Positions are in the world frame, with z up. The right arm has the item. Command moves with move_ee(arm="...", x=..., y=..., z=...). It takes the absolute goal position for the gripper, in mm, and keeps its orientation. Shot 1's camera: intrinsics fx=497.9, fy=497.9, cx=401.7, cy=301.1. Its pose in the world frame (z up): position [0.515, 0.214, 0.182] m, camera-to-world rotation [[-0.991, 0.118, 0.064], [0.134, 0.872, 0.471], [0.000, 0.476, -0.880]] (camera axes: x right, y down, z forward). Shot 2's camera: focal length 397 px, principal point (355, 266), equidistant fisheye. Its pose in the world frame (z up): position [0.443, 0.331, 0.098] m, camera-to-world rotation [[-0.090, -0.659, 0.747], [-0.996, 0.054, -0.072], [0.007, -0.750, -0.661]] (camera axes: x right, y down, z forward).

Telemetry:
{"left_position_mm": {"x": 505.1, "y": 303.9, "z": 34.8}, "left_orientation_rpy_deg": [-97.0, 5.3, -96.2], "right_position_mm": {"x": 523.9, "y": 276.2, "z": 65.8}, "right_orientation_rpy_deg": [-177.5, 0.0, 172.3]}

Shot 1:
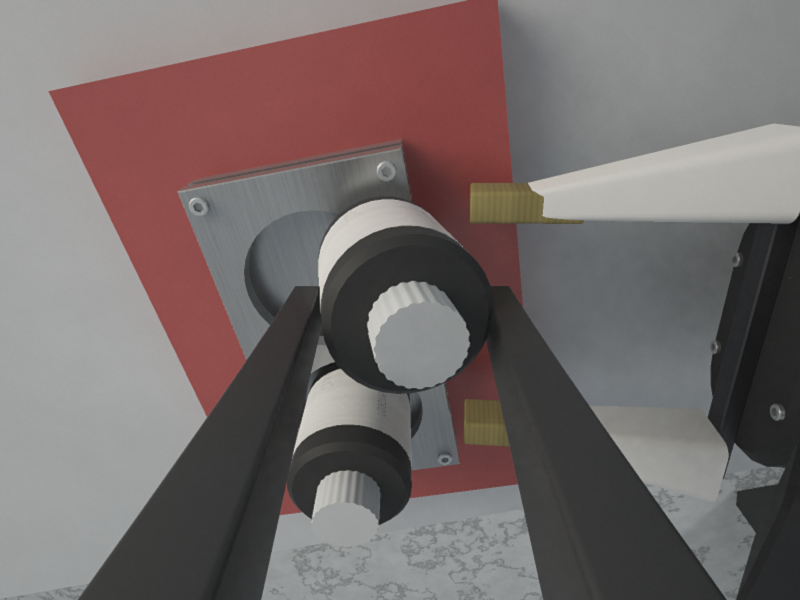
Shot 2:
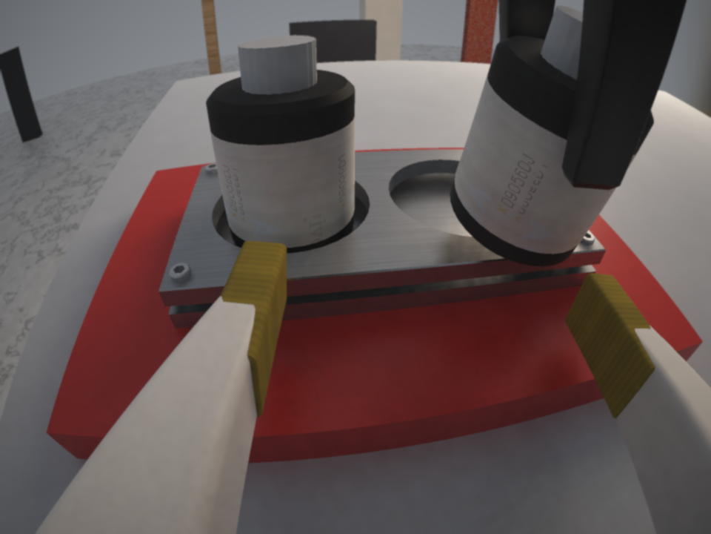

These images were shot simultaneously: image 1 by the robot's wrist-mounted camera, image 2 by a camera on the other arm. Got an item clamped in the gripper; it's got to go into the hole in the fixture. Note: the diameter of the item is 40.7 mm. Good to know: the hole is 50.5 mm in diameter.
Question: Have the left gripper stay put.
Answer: move_ee(arm="left", x=505.1, y=303.9, z=34.8)

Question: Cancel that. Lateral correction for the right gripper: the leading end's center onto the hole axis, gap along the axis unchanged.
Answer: move_ee(arm="right", x=547.0, y=284.2, z=65.8)
